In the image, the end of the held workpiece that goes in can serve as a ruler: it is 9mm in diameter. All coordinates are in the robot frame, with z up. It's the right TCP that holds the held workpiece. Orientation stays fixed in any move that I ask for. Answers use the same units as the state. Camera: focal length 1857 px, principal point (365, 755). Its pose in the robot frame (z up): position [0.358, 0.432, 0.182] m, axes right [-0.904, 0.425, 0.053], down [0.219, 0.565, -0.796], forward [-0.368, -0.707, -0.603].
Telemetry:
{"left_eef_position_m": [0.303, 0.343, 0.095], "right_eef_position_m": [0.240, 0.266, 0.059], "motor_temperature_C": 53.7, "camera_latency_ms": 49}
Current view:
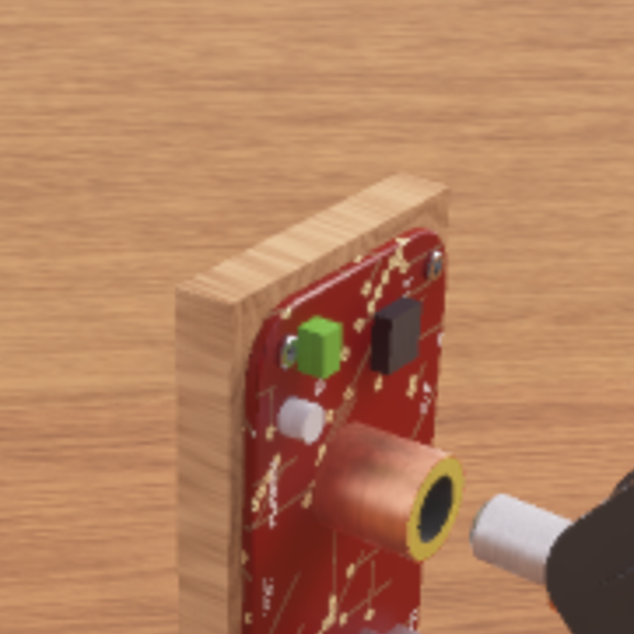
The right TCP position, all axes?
[0.240, 0.266, 0.059]
